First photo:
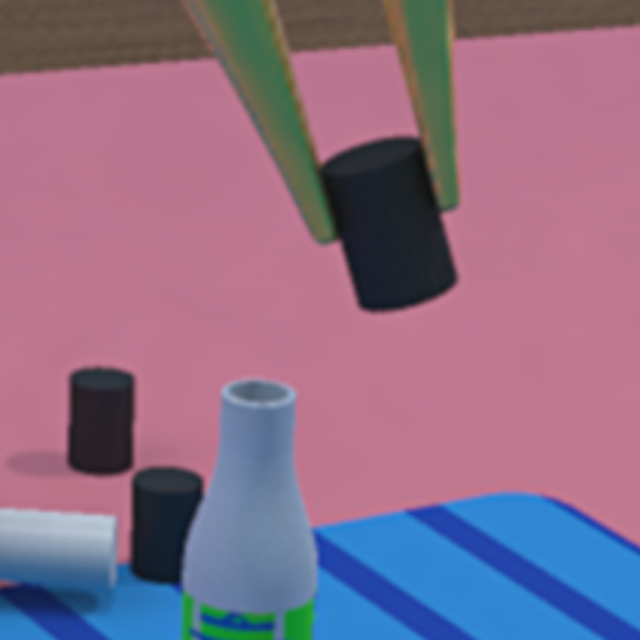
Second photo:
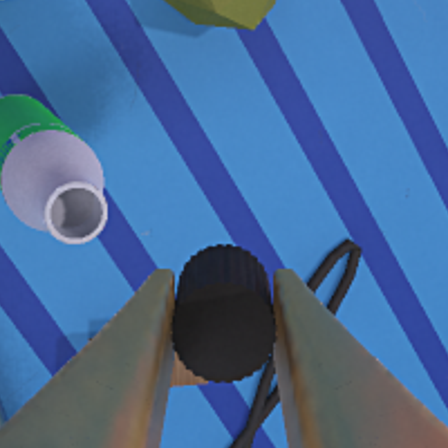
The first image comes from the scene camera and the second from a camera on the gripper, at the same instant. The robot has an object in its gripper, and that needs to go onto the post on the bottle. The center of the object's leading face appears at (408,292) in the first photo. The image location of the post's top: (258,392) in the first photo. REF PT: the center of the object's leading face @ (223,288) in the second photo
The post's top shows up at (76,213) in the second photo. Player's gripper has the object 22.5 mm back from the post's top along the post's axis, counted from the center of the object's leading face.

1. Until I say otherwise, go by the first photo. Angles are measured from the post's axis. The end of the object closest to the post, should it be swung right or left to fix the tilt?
It should be swung left.
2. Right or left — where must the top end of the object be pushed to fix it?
It must be pushed to the right.
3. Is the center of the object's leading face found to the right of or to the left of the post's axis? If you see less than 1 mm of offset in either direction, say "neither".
Right
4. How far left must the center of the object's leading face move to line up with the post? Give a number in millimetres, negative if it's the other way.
23.9
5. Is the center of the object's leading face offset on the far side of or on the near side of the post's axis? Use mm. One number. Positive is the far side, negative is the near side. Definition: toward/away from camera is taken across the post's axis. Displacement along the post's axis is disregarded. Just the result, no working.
-9.8
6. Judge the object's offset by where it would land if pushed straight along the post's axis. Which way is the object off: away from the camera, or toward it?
toward
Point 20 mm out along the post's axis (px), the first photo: (264,278)
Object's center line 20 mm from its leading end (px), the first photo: (376,176)
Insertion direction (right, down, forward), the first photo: [-0.07, 0.88, 0.47]
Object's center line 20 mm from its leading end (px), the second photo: (223,325)
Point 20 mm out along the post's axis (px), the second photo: (95,239)
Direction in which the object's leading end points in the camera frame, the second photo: [0.00, -0.16, 0.99]
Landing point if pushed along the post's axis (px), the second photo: (189,255)
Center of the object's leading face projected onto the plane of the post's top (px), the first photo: (399,421)
